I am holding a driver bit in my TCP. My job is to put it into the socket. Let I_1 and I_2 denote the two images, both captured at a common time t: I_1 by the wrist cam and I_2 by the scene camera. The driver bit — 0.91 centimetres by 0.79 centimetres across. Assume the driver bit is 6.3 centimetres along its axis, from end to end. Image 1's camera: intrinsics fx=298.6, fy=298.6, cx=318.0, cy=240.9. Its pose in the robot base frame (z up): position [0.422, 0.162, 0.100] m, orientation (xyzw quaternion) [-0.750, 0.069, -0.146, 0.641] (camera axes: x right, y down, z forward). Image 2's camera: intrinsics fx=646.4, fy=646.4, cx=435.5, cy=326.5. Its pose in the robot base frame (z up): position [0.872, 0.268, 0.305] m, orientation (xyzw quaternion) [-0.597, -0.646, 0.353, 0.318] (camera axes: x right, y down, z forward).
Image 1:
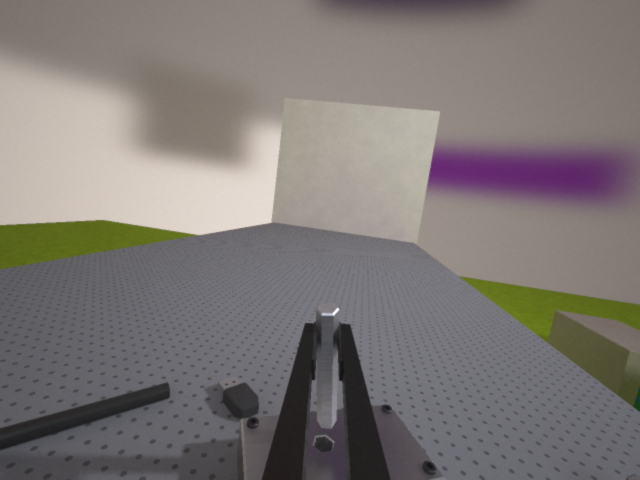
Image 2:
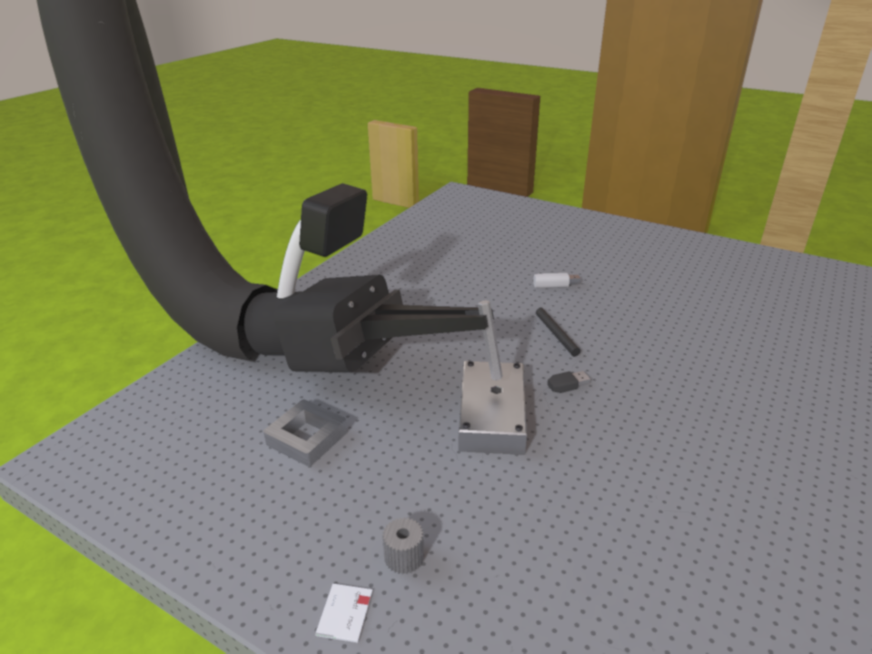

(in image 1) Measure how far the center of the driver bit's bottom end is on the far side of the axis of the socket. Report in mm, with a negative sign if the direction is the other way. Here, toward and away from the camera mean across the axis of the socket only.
0.2

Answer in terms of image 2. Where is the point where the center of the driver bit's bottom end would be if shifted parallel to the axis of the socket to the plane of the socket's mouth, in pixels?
(496, 389)

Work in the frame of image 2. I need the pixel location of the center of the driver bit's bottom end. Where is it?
(497, 378)

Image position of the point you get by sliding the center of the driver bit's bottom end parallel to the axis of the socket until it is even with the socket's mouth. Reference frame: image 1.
(323, 442)

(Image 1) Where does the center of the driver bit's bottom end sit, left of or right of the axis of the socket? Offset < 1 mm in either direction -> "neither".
neither

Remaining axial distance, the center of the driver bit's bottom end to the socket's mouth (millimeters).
11.4 mm

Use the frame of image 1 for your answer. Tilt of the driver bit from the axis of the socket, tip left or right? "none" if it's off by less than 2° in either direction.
right

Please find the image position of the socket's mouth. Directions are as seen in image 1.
(323, 443)

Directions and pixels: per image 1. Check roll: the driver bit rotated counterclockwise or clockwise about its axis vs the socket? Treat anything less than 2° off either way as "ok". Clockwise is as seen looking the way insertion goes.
clockwise

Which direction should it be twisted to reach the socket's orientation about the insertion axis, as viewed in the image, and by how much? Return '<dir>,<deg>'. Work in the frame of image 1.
counterclockwise,18

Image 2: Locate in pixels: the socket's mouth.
(496, 389)

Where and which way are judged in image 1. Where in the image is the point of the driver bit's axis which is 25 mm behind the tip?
(327, 380)

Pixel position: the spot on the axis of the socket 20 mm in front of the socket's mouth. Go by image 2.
(497, 369)

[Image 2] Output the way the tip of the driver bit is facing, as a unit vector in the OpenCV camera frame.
[0.19, 0.92, 0.35]

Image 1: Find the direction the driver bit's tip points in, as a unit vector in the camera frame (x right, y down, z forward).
[0.00, 0.93, 0.38]

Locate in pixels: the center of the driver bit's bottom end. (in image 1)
(326, 421)

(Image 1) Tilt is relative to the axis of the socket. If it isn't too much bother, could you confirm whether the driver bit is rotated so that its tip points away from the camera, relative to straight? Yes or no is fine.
Yes

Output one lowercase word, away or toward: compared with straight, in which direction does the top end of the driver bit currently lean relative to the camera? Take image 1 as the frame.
toward
